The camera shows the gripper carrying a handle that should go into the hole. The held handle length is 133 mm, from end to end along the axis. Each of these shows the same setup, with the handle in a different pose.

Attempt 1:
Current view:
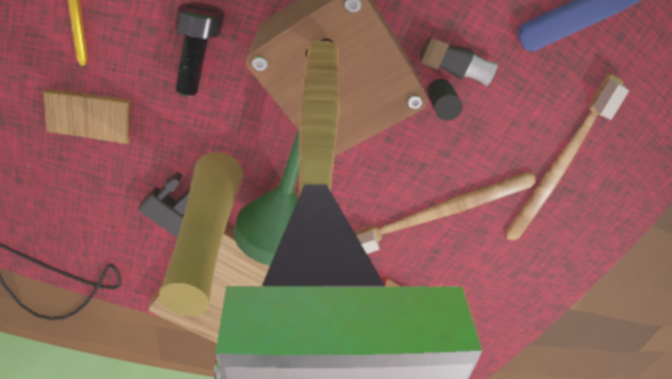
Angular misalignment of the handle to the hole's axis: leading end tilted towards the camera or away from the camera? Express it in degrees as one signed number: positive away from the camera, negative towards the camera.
-4

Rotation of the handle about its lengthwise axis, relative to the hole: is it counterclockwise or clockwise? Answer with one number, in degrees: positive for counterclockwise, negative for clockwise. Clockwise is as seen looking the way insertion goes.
-35

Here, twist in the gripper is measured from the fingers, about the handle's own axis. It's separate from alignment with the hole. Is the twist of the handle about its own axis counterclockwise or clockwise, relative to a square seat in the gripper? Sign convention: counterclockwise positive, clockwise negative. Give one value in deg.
0

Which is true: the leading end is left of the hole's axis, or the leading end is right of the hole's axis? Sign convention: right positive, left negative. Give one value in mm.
1.6

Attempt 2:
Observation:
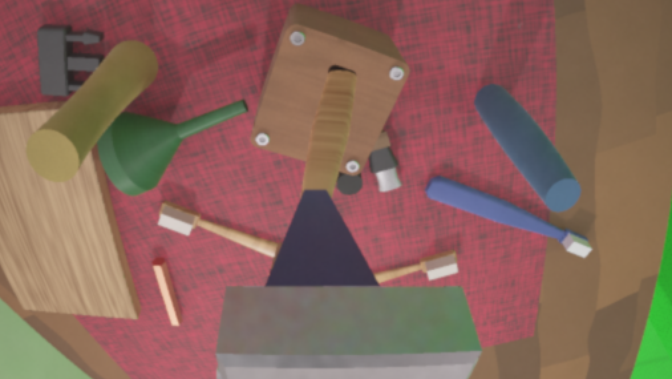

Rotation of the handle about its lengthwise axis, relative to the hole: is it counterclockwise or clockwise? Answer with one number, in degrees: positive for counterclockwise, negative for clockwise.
19

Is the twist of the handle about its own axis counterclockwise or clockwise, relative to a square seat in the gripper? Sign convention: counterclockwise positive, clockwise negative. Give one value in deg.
0

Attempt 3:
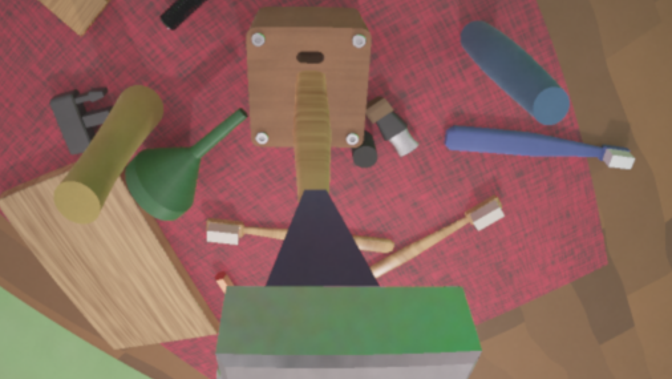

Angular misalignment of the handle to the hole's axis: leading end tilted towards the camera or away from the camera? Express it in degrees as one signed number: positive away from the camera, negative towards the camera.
0

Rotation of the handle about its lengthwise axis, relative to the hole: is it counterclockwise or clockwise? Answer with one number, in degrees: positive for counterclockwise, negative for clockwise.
0

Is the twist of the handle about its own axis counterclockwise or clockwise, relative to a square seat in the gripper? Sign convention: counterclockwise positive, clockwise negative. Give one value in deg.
0

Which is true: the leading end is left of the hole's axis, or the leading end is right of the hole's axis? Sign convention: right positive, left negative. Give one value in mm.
0.0
